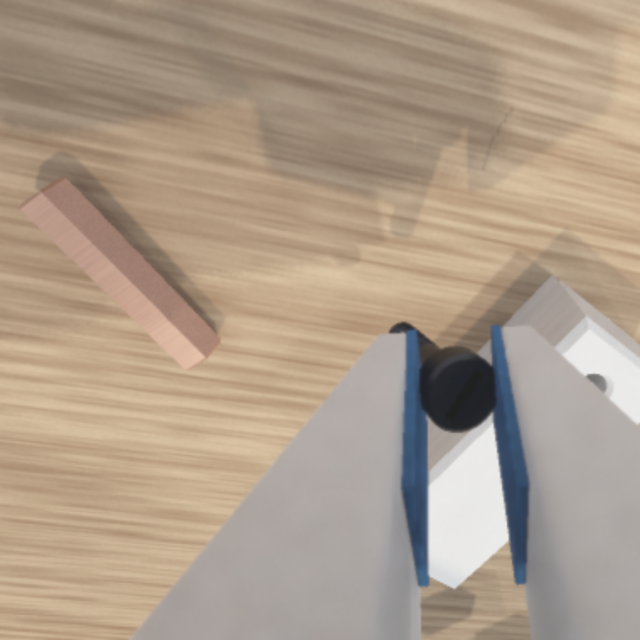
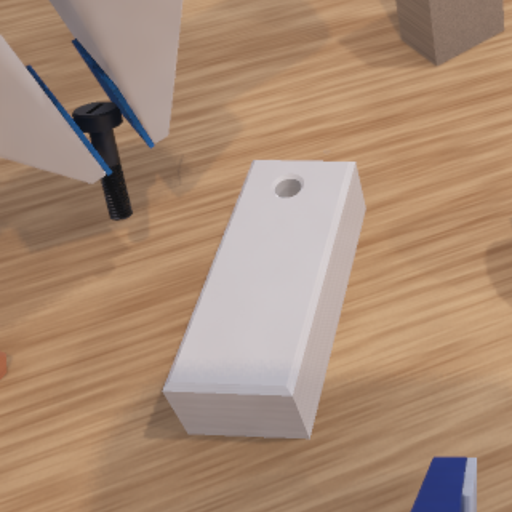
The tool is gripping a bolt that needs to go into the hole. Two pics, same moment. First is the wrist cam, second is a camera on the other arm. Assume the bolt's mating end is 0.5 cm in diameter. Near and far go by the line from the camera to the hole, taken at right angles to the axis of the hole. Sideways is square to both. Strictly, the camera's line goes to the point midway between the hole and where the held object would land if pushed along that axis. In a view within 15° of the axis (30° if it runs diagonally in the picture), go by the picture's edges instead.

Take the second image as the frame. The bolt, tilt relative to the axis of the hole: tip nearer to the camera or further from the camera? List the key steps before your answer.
If it were straight, the bolt would be seen about 48° from end-on
It's seen about 65° from end-on
Its tail end leans 65 - 48 = 17° further from the camera, so its tip points nearer to the camera
So: nearer
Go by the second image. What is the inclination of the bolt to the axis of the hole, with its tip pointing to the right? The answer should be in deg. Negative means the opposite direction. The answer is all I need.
-10
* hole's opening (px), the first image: (592, 390)
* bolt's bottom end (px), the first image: (401, 336)
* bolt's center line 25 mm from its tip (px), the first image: (460, 391)
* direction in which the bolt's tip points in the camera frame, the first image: [-0.29, -0.08, 0.95]
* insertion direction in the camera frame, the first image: [-0.09, -0.36, 0.93]
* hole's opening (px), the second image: (287, 185)
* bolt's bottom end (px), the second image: (121, 215)
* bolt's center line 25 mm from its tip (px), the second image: (96, 113)
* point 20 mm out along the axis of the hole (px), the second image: (267, 122)
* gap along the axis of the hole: 0.9 mm
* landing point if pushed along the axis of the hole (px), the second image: (122, 218)
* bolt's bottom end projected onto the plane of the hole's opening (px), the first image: (401, 333)
